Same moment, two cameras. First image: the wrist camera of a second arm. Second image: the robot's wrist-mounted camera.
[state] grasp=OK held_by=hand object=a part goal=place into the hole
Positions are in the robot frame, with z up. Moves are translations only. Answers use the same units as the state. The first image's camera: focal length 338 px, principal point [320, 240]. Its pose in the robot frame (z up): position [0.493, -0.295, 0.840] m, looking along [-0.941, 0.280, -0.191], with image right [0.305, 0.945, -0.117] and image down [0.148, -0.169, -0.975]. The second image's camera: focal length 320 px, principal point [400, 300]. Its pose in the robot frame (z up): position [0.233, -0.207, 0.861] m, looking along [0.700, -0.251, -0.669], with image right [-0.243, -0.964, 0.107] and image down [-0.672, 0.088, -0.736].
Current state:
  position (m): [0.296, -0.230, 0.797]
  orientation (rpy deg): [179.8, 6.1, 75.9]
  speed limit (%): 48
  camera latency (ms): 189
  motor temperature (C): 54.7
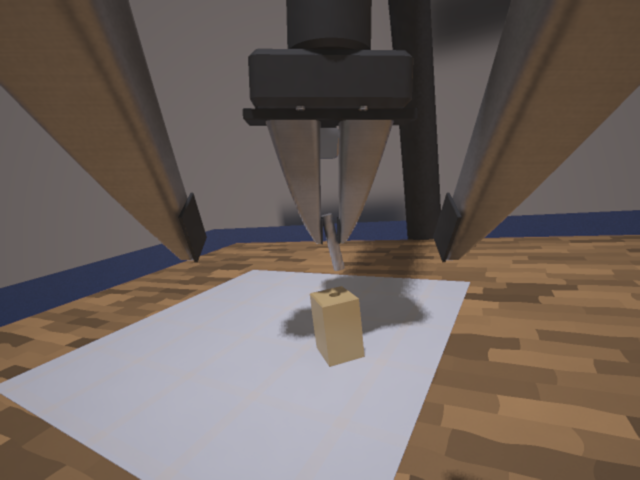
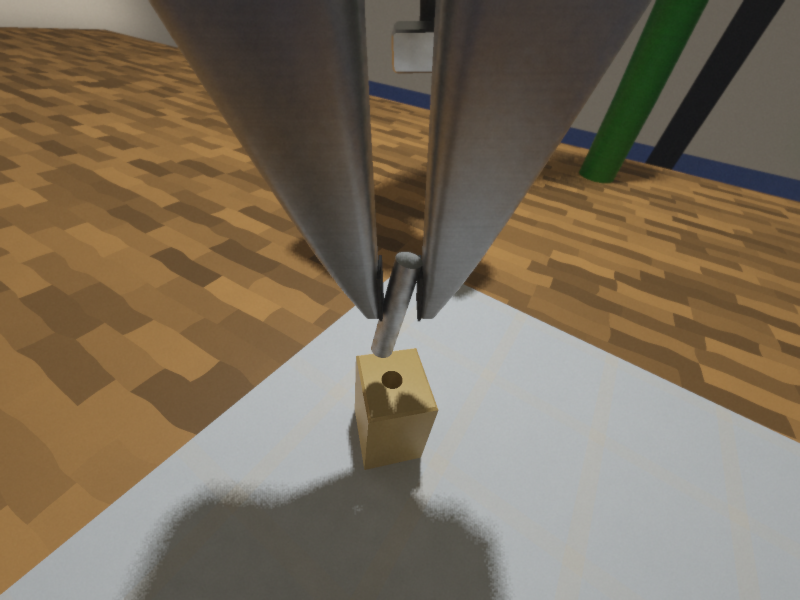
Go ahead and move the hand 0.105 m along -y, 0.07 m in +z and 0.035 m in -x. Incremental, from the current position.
[-0.035, -0.105, 0.070]
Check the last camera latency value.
189 ms
